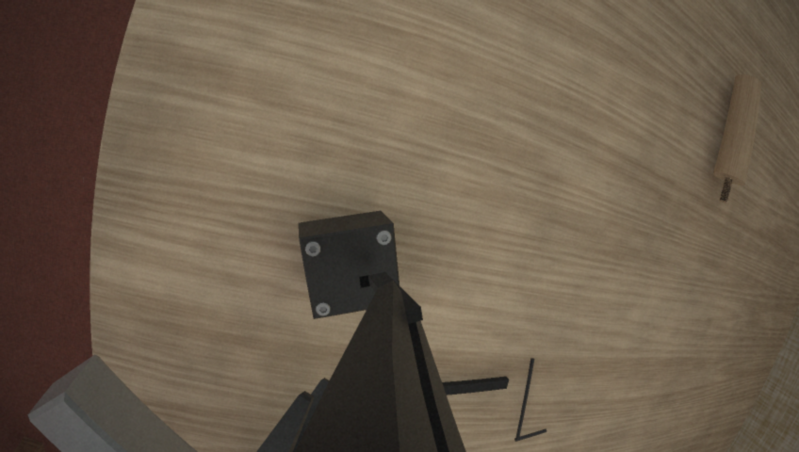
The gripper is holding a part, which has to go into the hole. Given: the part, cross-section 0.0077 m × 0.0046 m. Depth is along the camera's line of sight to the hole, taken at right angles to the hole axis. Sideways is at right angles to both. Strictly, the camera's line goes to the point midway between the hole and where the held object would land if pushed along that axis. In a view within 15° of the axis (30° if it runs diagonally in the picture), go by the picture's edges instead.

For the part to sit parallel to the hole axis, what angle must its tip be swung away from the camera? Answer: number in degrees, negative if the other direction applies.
-8

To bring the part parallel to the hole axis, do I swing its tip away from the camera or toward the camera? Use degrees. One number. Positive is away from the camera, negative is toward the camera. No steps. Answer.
-8

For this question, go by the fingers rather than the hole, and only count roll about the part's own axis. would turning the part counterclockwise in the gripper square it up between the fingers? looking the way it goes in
yes

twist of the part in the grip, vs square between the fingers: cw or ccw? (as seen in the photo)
cw

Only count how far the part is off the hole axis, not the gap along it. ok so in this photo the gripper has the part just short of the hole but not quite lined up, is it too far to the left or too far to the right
too far to the right

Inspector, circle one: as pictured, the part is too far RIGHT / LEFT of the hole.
Right

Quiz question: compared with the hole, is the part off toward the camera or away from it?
Toward it

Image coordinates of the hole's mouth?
[369, 281]

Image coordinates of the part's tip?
[377, 278]

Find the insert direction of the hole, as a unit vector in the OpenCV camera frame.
[-0.25, -0.24, 0.94]

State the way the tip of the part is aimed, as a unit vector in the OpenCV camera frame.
[-0.23, -0.09, 0.97]

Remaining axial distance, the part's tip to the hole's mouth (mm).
12 mm

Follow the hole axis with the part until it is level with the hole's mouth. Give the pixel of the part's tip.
[372, 269]

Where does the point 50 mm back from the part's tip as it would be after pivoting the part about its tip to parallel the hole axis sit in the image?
[407, 332]
